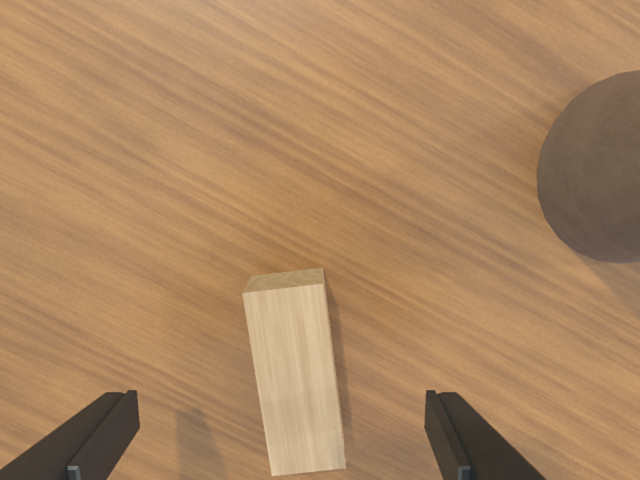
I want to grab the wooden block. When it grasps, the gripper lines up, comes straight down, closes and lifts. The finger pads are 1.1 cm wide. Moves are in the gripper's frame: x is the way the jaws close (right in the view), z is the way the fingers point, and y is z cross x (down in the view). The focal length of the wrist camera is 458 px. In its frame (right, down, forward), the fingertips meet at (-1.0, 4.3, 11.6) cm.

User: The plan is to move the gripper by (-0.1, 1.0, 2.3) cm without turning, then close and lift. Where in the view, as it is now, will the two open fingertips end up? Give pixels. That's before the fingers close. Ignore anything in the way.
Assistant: (166, 397) and (402, 397)

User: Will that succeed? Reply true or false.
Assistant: true
